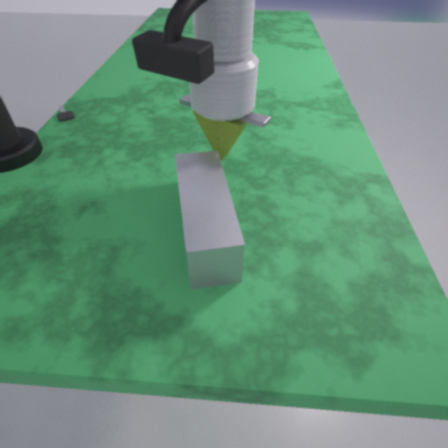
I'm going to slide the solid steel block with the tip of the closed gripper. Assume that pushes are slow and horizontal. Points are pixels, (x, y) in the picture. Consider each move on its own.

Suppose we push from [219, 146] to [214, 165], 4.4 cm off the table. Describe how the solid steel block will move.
It slides along with almost no turn.

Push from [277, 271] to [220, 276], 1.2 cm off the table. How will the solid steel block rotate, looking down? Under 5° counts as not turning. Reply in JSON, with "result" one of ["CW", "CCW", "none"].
{"result": "CW"}

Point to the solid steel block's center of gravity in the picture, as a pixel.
[205, 213]

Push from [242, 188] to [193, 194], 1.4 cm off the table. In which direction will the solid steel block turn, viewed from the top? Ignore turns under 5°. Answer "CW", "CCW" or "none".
CCW

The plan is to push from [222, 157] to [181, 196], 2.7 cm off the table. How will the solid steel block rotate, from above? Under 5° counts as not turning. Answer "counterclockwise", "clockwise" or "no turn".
counterclockwise

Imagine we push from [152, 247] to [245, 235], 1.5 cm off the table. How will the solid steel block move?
It slides, and turns counterclockwise by about 50° (seen from above).

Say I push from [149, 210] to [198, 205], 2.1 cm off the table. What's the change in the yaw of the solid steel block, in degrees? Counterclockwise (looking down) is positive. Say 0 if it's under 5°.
-26
